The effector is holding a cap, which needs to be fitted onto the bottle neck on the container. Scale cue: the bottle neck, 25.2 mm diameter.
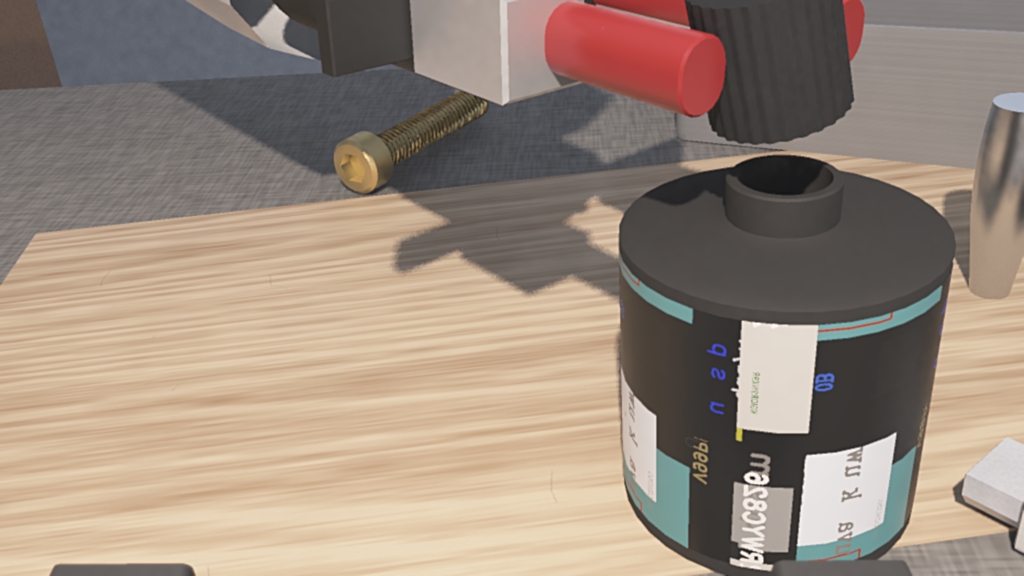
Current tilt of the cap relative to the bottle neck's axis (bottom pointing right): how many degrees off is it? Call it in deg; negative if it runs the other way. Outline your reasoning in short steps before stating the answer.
Bottom at (780,108)
20 mm back along its center line: (766,20)
If it were straight, that would be at (786,14)
The difference has a component of 19.6 px left
At about 5.12 px/mm, that's 19.6 / 5.12 = 3.8 mm
Its upper end leans asin(3.8 / 20) = 11° that way, so its bottom points right
Final answer: 11

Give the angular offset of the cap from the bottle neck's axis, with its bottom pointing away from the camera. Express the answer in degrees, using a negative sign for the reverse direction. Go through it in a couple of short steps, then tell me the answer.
If it were straight, the cap would be seen about 70° from end-on
It's seen about 64° from end-on
Its upper end leans 70 - 64 = 6° closer to the camera, so its bottom points farther from the camera
Final answer: 6

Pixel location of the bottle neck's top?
(784,175)

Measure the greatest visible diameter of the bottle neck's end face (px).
113 px

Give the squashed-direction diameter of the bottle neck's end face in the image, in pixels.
44 px

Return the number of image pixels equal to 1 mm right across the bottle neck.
4.7

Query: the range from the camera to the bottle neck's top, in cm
22.9 cm

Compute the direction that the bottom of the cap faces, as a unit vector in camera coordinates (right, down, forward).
[0.28, 0.79, 0.54]

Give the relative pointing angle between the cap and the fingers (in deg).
84°

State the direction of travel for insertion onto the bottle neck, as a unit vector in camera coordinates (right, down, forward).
[0.07, 0.86, 0.50]

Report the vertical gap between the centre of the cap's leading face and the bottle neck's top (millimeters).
15.4 mm

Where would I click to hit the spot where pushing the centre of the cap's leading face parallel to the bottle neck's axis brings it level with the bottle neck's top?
(775,176)

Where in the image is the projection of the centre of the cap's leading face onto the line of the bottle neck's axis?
(789,108)
